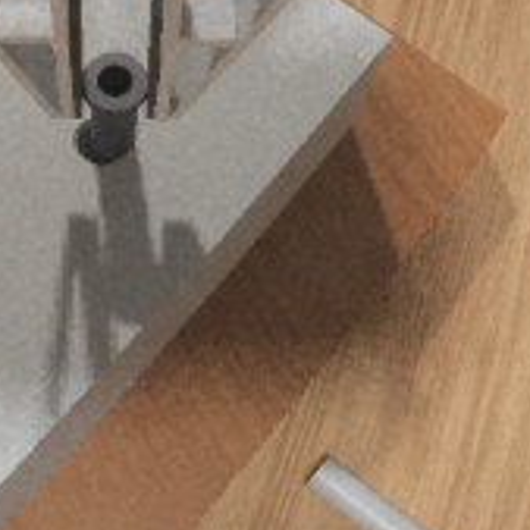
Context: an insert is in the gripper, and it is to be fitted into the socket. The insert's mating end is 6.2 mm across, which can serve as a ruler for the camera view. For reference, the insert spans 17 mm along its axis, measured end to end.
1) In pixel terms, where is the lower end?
(114, 137)
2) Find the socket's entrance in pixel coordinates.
(100, 141)
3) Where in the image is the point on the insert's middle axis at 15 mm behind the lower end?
(114, 87)
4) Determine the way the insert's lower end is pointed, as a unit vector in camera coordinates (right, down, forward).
[0.00, 0.50, 0.87]
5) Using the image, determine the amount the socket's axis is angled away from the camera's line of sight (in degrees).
27.5°
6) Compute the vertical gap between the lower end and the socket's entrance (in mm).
1.3 mm
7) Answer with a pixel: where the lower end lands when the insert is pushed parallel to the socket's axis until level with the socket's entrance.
(113, 141)
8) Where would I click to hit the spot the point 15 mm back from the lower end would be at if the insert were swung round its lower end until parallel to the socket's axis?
(119, 82)
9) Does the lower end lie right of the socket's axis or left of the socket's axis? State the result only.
Right
